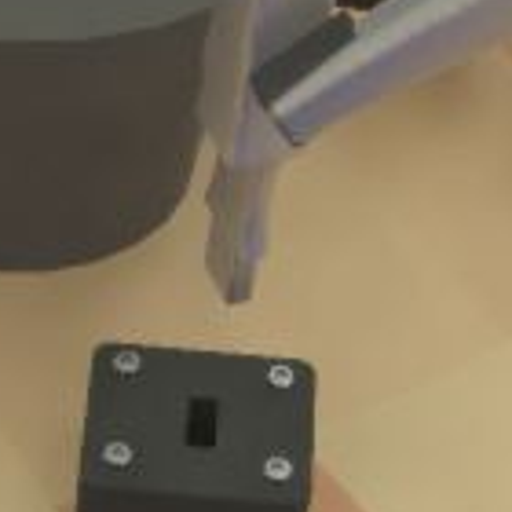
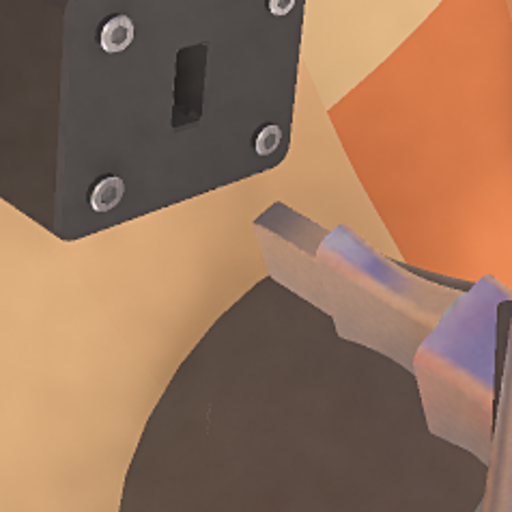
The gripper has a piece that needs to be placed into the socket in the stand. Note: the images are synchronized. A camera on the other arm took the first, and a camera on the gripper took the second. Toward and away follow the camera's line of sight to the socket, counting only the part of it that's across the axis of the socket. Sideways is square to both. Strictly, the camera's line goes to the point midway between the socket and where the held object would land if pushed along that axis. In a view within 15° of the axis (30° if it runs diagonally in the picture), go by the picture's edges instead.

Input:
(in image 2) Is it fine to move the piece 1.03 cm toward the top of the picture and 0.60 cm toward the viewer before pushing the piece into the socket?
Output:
Not yet. Twist the piece 24° clockwise, as seen from its rear end. Then make that move, and guide it straight in.
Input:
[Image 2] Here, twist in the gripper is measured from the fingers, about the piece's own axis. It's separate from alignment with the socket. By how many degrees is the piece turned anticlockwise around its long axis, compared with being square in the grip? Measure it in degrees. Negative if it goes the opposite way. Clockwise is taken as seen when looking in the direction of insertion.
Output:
7
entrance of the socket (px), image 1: (202, 421)
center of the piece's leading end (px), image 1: (227, 282)
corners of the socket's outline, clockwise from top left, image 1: (189, 395), (219, 398), (215, 447), (185, 444)
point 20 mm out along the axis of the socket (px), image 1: (216, 323)
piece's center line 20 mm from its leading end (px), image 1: (244, 172)
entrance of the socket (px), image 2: (191, 86)
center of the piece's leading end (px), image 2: (273, 238)
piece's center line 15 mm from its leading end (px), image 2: (371, 298)
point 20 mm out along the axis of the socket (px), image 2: (311, 148)
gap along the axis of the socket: 1.70 cm
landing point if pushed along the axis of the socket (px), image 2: (175, 180)
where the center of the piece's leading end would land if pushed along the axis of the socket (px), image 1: (214, 365)
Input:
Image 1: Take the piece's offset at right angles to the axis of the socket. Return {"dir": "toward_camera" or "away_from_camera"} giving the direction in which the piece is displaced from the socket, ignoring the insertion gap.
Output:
{"dir": "away_from_camera"}
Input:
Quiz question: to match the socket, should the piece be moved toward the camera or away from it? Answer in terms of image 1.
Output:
Toward it
